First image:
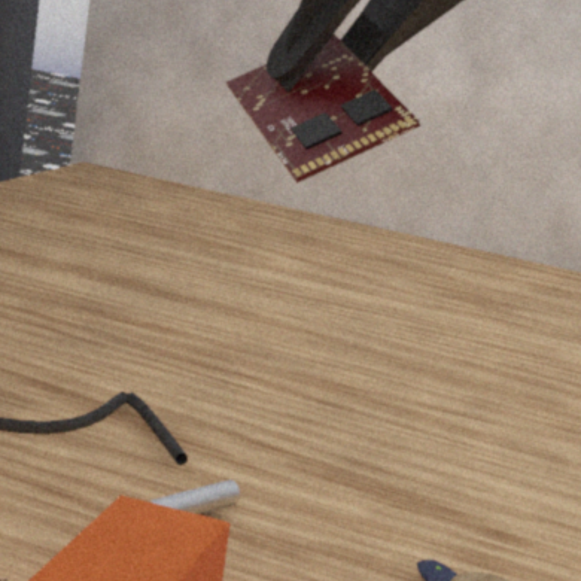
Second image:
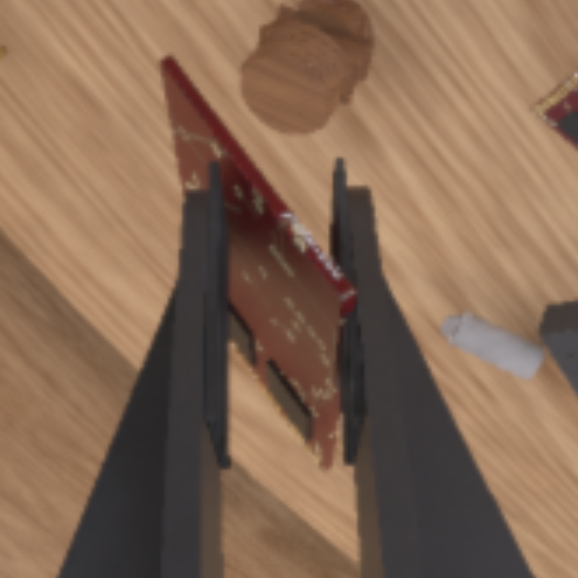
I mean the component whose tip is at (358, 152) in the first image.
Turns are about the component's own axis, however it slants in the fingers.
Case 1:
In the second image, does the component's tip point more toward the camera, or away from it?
Away
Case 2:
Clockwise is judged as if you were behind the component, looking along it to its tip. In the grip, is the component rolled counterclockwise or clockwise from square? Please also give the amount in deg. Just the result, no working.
Counterclockwise, 32°
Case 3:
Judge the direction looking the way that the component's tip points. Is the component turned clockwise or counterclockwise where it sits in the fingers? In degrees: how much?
Counterclockwise, 32°
